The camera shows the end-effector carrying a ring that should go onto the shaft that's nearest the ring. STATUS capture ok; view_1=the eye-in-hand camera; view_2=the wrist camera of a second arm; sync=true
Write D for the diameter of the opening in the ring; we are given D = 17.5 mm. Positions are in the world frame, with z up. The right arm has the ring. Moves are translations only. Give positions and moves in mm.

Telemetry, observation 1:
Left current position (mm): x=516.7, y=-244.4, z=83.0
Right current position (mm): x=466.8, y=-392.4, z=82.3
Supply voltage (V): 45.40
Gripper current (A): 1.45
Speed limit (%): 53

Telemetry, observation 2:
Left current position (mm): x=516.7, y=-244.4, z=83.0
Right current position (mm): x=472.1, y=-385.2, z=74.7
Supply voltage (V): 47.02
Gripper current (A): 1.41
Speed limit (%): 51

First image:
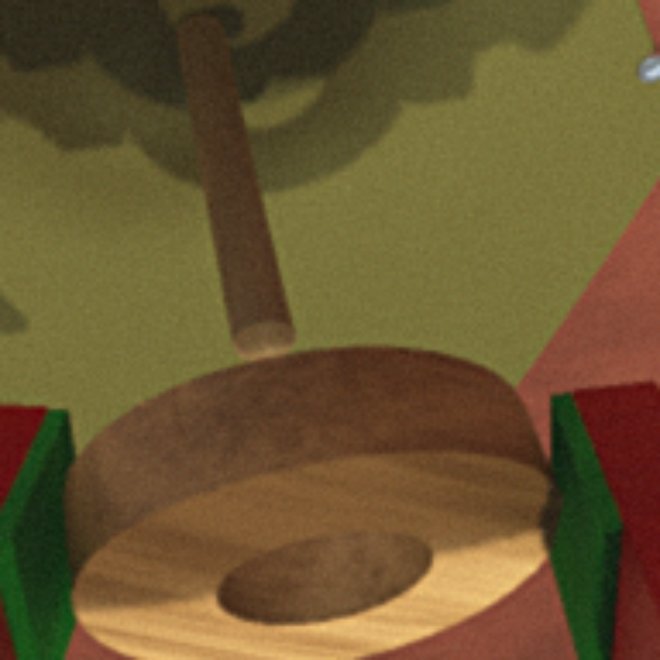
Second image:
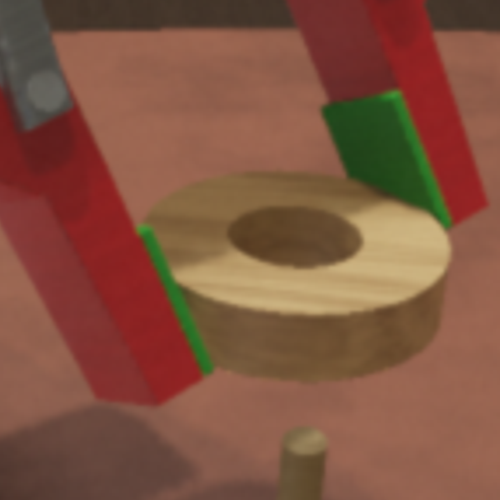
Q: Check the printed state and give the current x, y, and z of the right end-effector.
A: x=472.1, y=-385.2, z=74.7
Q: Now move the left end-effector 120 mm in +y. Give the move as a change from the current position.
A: x=0.0, y=120.0, z=0.0
